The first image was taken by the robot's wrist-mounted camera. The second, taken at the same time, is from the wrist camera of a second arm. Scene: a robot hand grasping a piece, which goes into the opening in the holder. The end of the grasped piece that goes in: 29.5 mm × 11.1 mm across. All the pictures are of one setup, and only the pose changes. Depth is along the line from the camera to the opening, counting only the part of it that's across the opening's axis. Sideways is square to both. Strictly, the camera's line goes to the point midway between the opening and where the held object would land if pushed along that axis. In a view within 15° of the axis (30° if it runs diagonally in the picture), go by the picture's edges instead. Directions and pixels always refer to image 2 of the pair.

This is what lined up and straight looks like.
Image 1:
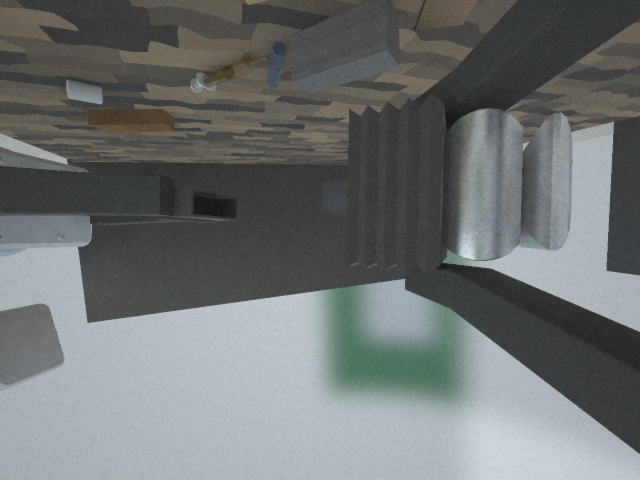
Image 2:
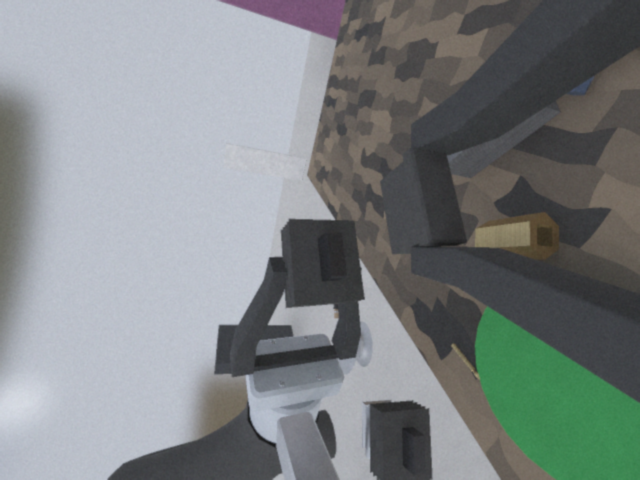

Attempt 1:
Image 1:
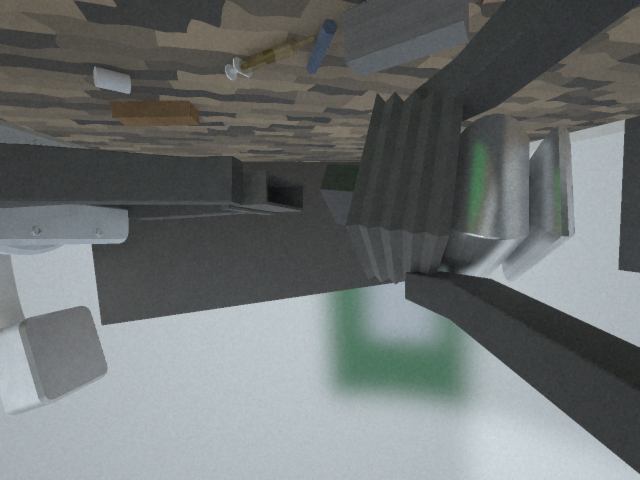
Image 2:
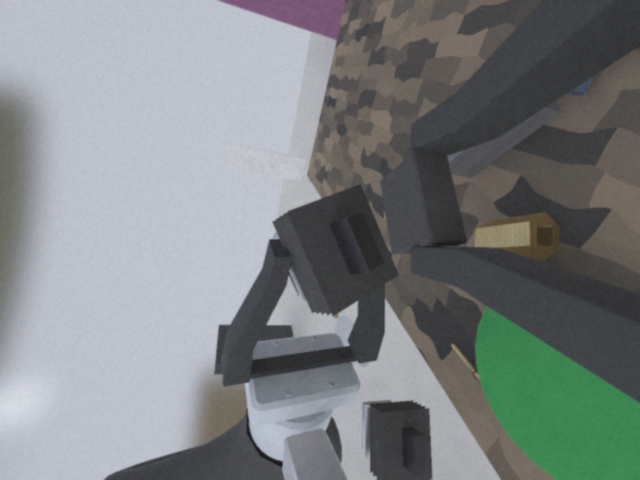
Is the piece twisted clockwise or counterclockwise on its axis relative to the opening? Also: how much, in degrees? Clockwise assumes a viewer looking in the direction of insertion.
Clockwise, 23°
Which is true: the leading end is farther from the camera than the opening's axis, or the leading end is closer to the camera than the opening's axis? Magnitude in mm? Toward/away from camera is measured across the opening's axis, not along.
Closer, 4.7 mm
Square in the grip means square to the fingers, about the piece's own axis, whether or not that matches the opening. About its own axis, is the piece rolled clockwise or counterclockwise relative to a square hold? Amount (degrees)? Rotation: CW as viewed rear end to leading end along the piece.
Clockwise, 23°
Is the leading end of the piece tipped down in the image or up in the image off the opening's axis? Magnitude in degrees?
Down, 9°
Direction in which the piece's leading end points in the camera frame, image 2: [0.46, -0.16, -0.88]
